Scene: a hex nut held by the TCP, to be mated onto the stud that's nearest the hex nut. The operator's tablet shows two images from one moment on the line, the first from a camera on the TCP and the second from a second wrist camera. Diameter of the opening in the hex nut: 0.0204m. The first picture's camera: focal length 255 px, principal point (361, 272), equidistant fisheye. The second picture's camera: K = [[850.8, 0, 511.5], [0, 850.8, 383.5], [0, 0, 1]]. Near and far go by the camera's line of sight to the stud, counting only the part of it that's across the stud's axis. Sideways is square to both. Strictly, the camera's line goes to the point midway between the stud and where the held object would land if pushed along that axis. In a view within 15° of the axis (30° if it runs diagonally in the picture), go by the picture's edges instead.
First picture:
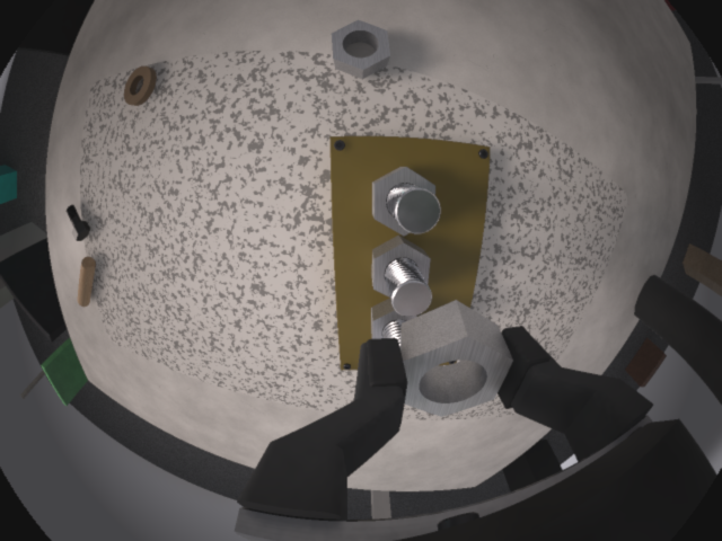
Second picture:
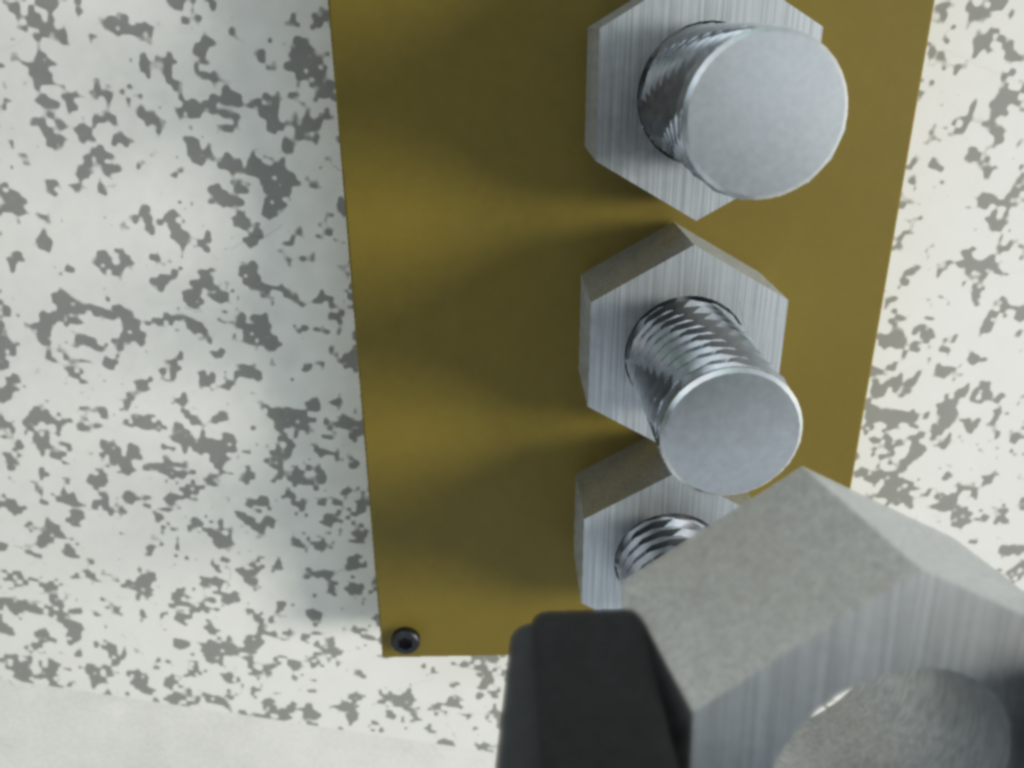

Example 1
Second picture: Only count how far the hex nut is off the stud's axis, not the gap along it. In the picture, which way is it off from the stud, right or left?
left
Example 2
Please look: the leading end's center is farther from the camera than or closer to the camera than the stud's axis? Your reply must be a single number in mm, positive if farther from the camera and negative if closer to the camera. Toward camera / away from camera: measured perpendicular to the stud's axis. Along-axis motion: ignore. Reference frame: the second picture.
0.5
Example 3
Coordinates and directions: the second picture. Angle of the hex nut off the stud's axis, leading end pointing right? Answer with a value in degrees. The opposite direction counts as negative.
-9
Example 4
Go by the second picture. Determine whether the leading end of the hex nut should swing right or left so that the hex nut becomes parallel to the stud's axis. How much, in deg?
9 degrees right
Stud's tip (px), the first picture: (412, 299)
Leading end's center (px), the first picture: (446, 345)
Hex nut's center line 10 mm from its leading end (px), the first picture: (450, 366)
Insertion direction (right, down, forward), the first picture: [-0.02, -0.39, 0.92]
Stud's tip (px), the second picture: (732, 435)
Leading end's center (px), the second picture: (784, 642)
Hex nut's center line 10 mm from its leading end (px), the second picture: (840, 715)
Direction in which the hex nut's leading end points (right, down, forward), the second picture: [-0.17, -0.33, 0.93]
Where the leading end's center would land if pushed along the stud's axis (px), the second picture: (697, 455)
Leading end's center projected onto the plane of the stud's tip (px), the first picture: (422, 294)
